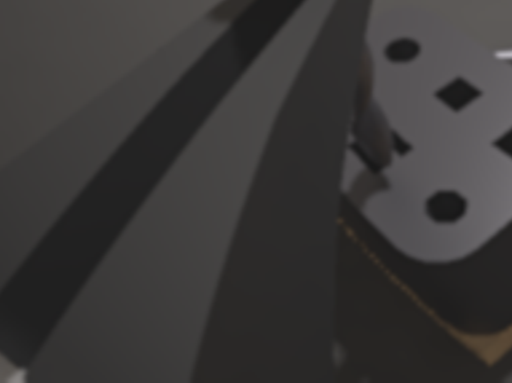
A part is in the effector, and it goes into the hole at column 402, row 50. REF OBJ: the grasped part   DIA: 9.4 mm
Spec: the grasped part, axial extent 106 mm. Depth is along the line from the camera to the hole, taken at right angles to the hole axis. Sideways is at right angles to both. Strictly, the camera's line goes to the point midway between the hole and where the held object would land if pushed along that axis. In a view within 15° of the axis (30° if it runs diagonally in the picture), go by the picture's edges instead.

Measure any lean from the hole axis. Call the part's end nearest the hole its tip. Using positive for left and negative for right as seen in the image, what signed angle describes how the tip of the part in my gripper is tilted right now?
4.2°
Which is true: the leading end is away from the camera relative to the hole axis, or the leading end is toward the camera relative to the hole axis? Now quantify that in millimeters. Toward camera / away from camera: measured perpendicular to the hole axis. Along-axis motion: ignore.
Toward, 40.5 mm
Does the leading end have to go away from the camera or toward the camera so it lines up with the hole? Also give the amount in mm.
Away, 40.5 mm
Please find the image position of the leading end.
(378, 154)
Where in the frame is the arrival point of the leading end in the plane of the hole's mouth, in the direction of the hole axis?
(385, 169)
